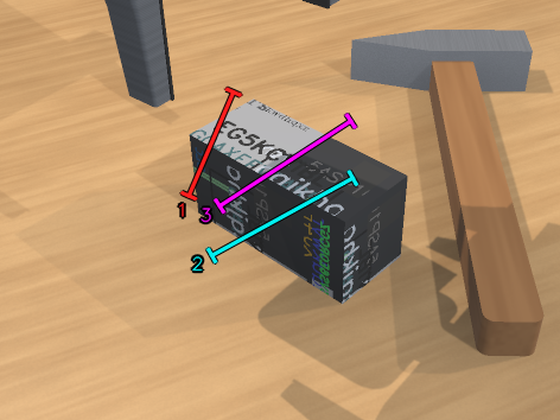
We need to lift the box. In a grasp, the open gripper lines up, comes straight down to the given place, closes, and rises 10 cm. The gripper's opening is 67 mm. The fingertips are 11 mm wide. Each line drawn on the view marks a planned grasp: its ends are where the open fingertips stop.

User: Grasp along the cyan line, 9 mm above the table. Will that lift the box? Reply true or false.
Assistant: true
